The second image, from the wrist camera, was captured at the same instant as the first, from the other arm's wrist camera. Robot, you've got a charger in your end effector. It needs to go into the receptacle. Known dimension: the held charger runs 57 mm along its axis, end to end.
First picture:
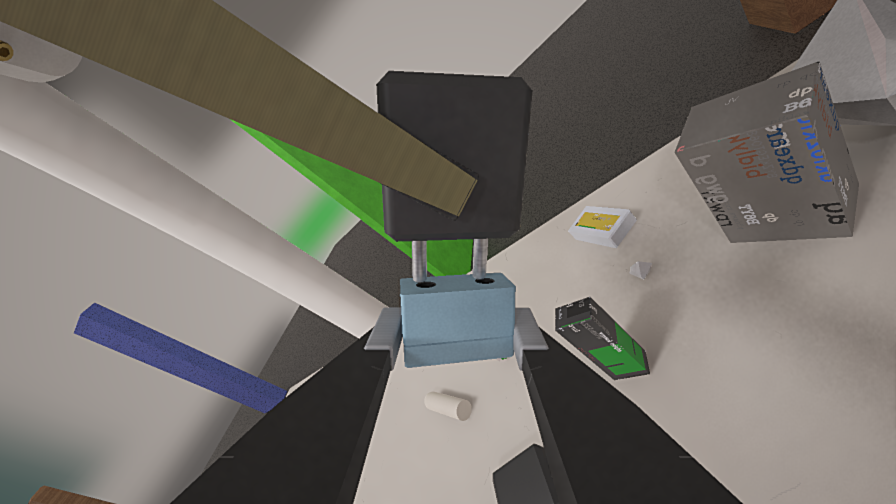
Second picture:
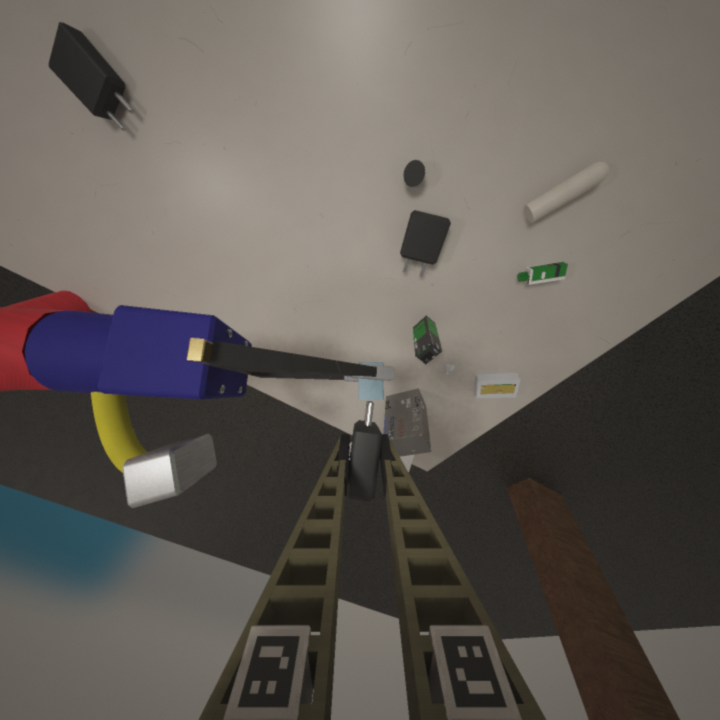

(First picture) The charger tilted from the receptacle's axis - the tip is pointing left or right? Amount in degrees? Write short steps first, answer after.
Tip at (449, 278)
50 mm back along its center line: (452, 107)
If it were straight, that would be at (447, 109)
The difference has a component of 5.8 px right
At about 3.65 px/mm, that's 5.8 / 3.65 = 1.6 mm
Its rear end leans asin(1.6 / 50) = 2° that way, so its tip points left
So: left, 2°
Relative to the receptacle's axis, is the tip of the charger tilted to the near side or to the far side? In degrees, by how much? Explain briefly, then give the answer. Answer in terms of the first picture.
If it were straight, the charger would be seen about 72° from end-on
It's seen about 65° from end-on
Its rear end leans 72 - 65 = 7° to the near side, so its tip points to the far side
So: far side, 7°
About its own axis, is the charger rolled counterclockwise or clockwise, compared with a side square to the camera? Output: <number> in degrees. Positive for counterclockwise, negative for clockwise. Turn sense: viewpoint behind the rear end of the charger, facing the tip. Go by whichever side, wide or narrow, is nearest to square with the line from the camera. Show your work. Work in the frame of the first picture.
Across its tip, its midline runs from (413, 280) to (485, 277)
Square to the camera, that would run from (413, 278) to (486, 279)
So it's rolled about 9° counterclockwise
So: 9
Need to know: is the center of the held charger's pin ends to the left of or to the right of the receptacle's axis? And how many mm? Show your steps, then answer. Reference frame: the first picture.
Tip at (449, 278), receptacle at (455, 282)
Gap along the axis ≈ 1.4 mm
Pushed straight in, it lands at (450, 283)
Its miss has a component of 5.9 px left
Scale that way ≈ 3.14 px/mm
Offset = 5.9 / 3.14 = 1.9 mm
So: left, 1.9 mm
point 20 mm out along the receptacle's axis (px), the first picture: (455, 220)
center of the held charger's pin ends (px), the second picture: (370, 401)
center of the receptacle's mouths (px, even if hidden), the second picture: (370, 399)
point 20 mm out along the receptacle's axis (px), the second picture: (370, 429)
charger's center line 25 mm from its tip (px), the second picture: (365, 438)
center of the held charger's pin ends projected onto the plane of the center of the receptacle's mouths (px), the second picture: (370, 399)
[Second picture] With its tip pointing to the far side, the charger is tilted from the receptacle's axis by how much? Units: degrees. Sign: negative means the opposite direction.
0
